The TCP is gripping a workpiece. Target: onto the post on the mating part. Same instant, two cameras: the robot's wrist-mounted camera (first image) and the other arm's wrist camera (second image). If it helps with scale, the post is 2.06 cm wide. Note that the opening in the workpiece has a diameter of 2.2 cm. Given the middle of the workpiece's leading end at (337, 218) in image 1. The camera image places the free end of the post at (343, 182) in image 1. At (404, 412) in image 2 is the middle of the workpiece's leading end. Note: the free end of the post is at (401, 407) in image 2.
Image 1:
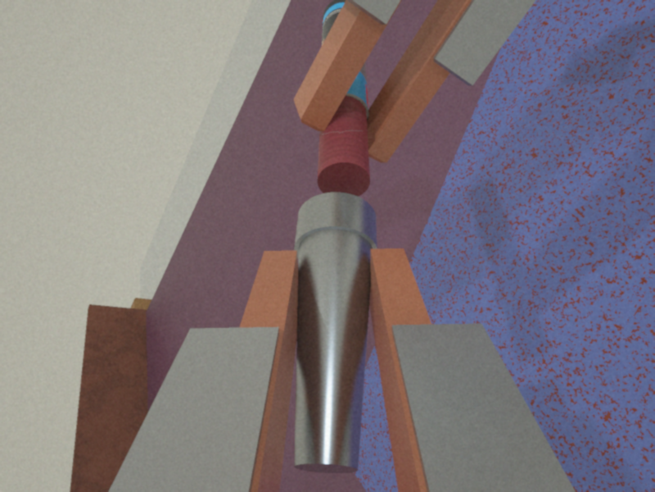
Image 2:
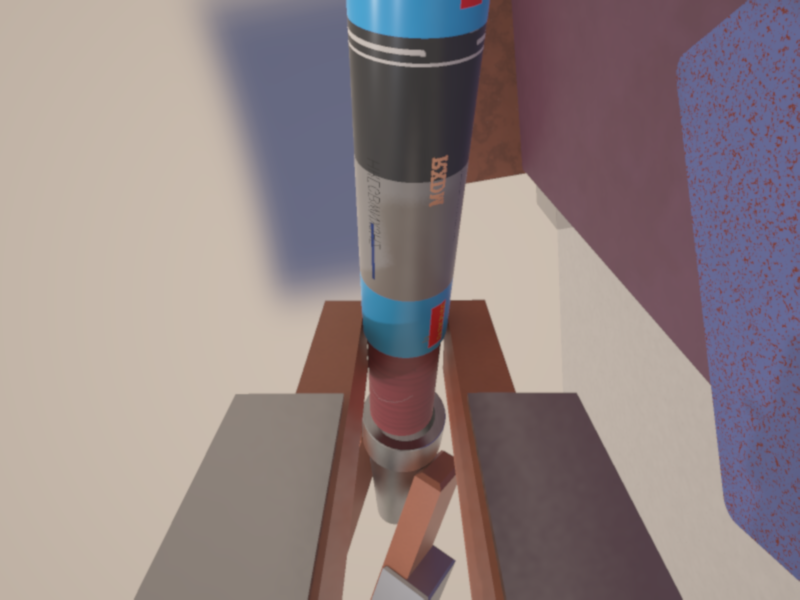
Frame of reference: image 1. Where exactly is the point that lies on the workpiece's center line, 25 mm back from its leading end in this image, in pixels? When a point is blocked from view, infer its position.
(334, 274)
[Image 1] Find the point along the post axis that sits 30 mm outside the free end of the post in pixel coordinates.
(344, 245)
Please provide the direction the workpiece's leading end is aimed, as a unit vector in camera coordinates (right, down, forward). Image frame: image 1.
[0.05, -0.81, 0.58]
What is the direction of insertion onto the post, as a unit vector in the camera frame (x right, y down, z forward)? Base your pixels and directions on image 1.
[0.02, -0.82, 0.58]
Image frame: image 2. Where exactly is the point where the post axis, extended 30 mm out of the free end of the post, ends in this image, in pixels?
(399, 451)
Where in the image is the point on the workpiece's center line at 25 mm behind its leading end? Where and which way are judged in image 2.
(400, 446)
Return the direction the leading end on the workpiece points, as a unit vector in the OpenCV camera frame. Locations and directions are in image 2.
[0.05, -0.69, -0.72]
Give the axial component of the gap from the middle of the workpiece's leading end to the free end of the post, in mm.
13.3
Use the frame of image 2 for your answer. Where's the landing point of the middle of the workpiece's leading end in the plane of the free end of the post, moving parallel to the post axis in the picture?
(405, 391)
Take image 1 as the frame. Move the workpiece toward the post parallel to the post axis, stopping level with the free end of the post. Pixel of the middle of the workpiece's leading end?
(337, 192)
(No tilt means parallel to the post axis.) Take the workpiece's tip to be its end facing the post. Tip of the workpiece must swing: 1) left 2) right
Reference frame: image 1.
1
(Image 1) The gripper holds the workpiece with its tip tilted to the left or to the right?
The tip is tilted to the right.
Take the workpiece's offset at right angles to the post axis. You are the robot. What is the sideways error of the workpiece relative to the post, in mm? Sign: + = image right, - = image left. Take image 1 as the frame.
-2.5 mm
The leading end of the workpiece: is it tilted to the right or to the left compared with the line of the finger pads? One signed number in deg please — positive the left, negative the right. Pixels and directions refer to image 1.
-3
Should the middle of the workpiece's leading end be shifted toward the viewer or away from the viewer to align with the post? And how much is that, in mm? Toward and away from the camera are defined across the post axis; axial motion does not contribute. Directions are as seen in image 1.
6.0 mm toward
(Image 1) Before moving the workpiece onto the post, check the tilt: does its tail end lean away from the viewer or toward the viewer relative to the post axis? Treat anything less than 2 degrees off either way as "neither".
neither
